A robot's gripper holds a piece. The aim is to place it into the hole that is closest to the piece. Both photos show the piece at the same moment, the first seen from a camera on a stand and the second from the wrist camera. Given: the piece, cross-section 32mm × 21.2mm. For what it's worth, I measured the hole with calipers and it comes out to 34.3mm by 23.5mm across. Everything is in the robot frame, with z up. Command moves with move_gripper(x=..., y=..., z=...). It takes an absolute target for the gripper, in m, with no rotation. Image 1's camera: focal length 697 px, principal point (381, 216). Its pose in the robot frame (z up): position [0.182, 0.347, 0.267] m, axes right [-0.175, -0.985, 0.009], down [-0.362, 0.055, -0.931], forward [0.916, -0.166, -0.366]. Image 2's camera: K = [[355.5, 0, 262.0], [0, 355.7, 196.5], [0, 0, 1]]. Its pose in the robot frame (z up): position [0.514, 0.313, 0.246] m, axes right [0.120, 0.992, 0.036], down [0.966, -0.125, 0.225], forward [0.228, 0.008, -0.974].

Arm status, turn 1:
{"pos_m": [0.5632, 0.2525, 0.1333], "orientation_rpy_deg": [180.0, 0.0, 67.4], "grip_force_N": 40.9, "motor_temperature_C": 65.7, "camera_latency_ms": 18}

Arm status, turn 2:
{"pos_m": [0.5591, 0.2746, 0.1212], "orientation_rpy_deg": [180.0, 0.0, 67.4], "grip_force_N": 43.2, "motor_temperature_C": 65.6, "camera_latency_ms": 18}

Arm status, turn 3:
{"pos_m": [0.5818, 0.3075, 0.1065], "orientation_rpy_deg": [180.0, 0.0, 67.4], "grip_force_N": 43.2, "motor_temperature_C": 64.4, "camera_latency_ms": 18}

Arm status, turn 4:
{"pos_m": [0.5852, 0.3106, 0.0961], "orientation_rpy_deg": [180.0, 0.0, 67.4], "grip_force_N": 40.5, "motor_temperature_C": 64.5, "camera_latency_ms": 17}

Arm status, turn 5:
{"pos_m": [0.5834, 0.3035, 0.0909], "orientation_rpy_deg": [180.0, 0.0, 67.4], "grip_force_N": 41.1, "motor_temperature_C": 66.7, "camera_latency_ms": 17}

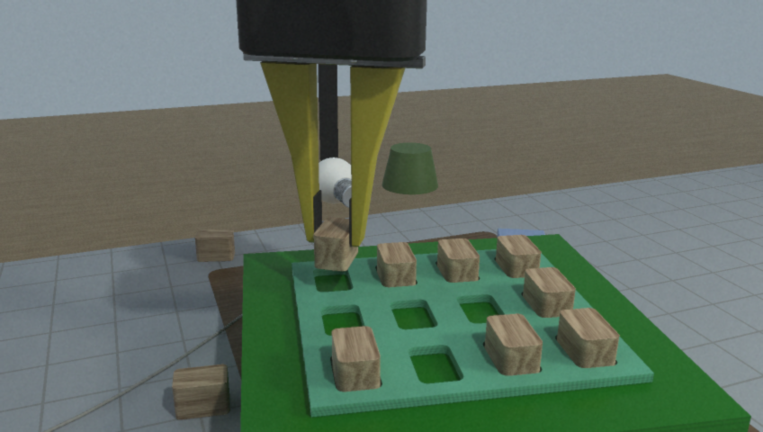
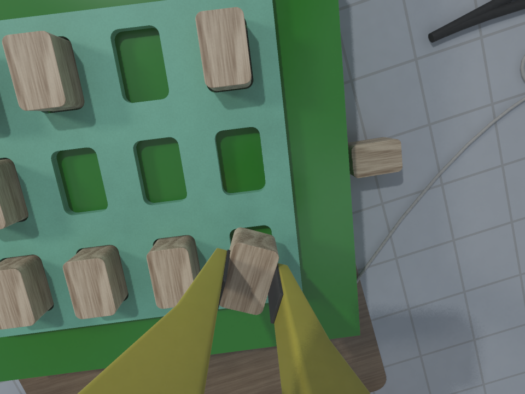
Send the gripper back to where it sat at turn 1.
move_gripper(x=0.5632, y=0.2525, z=0.1333)
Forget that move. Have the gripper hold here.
move_gripper(x=0.5834, y=0.3035, z=0.0909)
